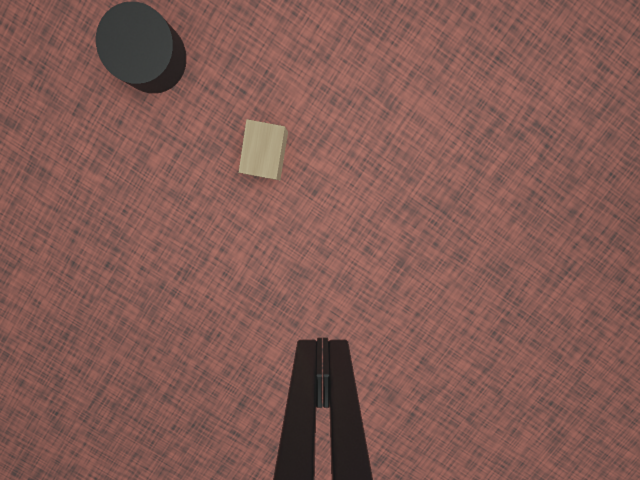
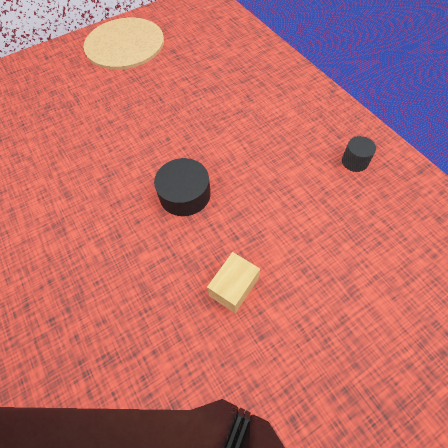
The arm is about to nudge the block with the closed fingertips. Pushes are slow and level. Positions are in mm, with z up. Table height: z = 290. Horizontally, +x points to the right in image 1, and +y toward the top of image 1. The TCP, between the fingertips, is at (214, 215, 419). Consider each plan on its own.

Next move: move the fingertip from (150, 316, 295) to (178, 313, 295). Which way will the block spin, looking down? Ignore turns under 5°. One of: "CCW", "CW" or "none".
CW

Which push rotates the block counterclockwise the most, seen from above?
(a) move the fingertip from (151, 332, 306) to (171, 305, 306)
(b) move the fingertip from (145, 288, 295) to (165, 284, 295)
(b)

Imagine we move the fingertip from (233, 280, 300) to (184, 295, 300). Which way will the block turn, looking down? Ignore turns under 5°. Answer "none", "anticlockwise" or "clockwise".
none

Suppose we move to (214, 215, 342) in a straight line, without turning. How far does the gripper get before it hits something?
All the way

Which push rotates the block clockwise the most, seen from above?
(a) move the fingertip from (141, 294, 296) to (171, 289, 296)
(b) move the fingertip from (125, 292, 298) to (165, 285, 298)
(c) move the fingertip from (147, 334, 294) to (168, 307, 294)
(c)
